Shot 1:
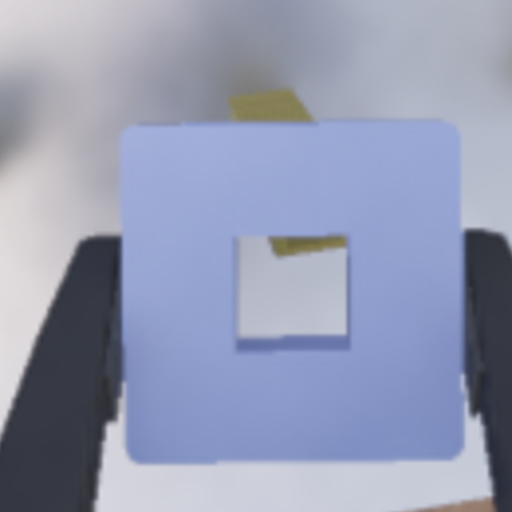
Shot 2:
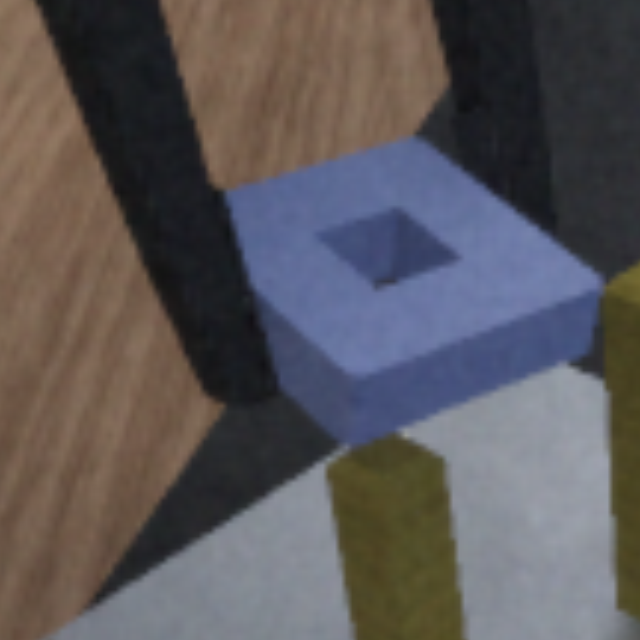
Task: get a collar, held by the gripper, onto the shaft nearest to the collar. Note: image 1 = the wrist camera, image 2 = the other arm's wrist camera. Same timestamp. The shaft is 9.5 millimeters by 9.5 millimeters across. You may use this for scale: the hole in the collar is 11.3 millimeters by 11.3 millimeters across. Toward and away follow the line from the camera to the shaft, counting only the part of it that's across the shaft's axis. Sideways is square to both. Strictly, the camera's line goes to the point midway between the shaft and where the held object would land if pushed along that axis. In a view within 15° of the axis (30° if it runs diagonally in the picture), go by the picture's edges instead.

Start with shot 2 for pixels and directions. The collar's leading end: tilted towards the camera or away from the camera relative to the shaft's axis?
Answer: away

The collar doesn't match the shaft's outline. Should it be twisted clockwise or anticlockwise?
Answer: anticlockwise

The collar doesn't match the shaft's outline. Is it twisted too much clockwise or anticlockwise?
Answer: clockwise
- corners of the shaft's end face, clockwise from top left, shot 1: (280, 191), (338, 182), (345, 239), (287, 248)
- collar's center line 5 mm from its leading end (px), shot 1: (292, 287)

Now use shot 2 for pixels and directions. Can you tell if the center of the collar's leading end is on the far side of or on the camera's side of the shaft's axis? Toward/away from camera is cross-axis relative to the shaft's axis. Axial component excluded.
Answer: far side

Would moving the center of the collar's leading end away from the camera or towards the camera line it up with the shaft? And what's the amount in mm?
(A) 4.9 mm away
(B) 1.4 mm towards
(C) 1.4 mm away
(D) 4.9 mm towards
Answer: D
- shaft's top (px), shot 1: (312, 215)

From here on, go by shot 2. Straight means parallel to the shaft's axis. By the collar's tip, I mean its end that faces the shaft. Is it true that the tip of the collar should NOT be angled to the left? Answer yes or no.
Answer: yes

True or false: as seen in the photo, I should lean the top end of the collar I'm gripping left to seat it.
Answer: True
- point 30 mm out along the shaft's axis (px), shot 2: (349, 210)
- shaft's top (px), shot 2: (383, 451)
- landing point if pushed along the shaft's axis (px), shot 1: (277, 244)
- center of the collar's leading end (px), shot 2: (380, 317)
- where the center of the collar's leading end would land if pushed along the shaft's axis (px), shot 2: (395, 424)

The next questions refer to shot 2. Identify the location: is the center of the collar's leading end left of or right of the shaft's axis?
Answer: right

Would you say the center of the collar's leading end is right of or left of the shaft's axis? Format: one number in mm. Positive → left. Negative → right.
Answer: -1.7
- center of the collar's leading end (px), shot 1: (292, 281)
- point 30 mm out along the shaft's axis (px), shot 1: (356, 297)
